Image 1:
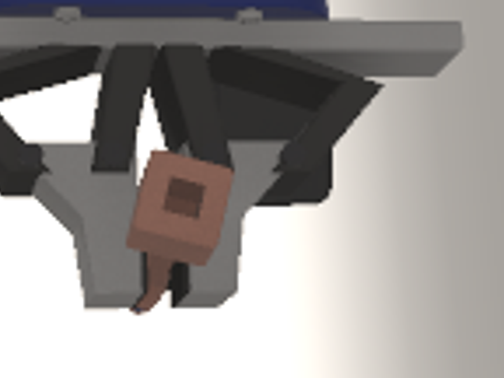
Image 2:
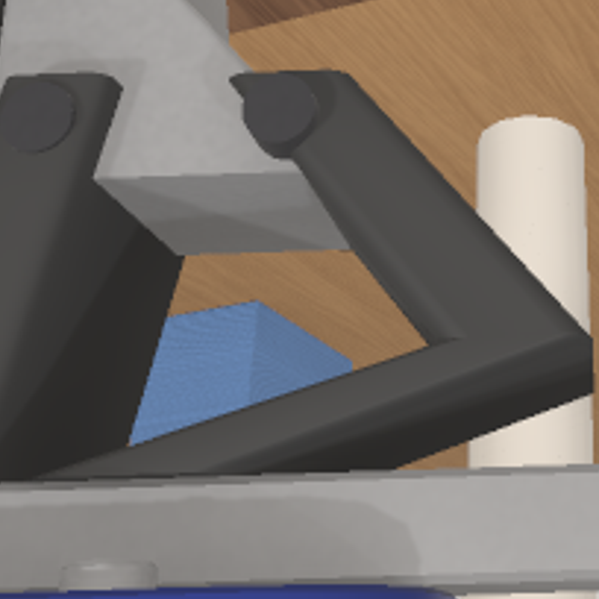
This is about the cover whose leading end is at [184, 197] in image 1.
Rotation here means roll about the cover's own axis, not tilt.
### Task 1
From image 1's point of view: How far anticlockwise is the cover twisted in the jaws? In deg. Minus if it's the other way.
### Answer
-16
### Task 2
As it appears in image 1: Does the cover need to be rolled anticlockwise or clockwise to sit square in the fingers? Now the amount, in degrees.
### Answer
Anticlockwise, 16 deg
